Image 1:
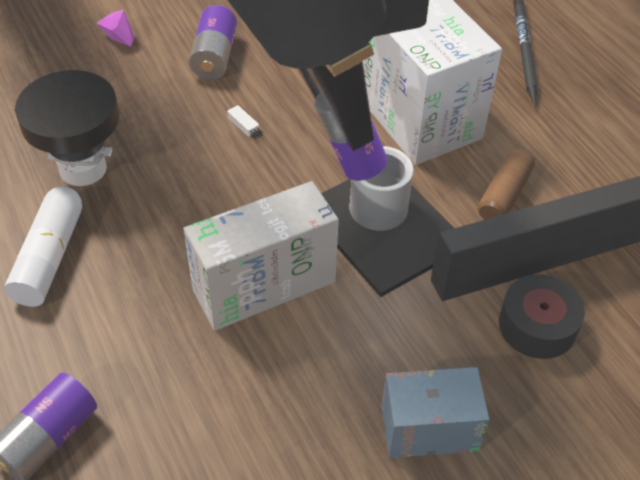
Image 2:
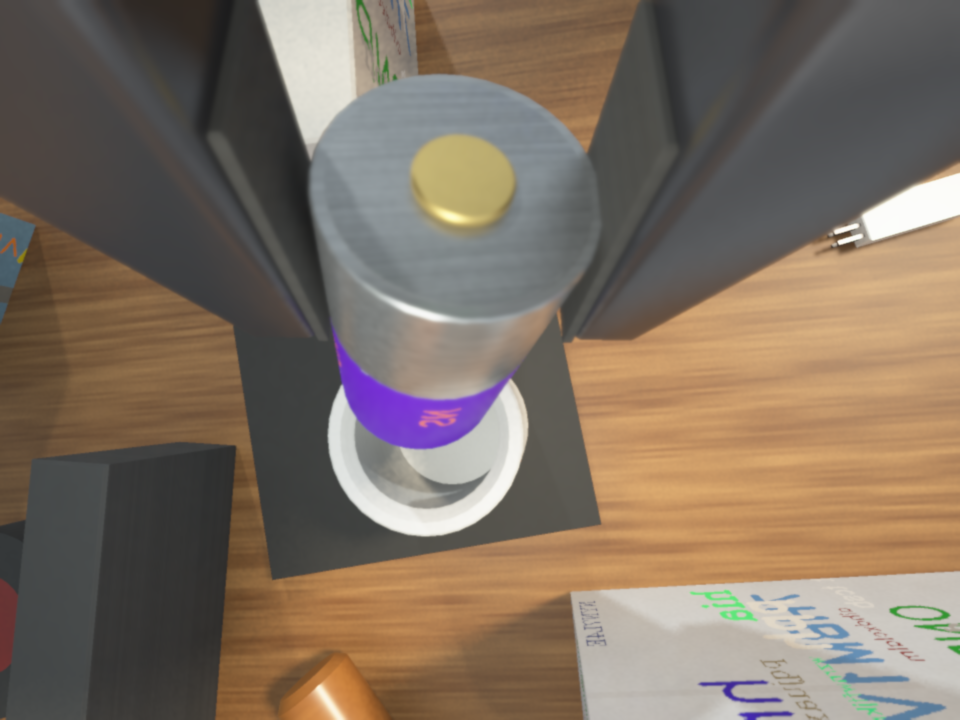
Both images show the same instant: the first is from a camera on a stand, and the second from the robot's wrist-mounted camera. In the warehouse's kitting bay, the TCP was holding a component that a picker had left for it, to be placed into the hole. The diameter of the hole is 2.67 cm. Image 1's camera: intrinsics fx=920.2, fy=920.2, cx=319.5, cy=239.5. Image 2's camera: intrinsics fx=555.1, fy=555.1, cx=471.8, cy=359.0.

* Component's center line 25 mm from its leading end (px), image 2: (434, 310)
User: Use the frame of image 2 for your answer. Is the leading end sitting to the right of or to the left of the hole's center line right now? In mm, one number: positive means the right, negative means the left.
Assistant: 0.5
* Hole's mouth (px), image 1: (382, 167)
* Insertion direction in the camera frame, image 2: [0.12, 0.07, 0.99]
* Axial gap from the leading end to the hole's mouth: 5.0 mm
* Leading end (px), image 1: (366, 165)
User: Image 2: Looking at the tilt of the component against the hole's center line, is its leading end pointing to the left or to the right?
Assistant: Left
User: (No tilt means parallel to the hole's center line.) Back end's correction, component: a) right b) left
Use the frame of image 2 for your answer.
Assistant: b
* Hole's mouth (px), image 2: (423, 434)
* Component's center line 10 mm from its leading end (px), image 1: (360, 152)
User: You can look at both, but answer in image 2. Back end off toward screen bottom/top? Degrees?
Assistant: Toward screen top, 17°
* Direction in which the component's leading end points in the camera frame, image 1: [0.36, 0.69, 0.63]
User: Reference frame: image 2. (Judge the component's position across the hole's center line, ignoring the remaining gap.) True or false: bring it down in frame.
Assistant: True
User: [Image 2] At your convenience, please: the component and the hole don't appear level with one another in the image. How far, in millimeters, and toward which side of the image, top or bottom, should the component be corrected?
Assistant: Toward the bottom, 10.5 mm
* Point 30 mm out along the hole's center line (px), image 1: (386, 129)
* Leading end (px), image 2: (420, 374)
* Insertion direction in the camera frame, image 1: [-0.02, 0.63, 0.77]
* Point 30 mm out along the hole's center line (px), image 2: (372, 450)
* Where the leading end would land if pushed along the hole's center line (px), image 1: (365, 171)
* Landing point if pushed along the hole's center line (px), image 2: (426, 375)
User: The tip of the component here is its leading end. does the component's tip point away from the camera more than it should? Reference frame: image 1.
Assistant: no
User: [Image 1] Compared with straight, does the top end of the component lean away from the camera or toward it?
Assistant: away
